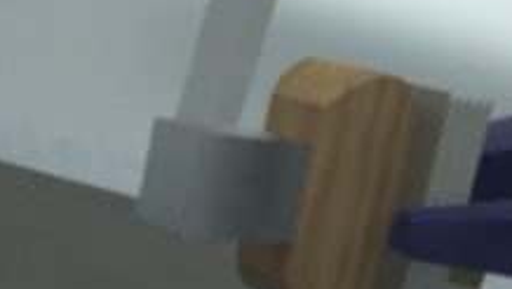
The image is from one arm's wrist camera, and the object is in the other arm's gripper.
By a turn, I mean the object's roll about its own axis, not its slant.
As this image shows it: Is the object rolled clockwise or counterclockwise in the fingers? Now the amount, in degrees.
7 degrees counterclockwise
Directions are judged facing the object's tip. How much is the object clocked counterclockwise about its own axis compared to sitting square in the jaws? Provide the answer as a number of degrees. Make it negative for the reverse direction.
7
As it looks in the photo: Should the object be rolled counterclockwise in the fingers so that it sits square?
no
